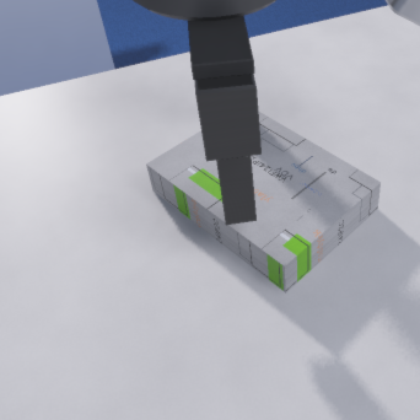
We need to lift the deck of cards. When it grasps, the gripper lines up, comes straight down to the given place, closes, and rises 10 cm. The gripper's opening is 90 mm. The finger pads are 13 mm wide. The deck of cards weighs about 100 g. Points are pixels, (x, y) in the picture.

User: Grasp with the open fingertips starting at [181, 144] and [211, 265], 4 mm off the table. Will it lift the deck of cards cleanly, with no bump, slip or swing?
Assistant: No.
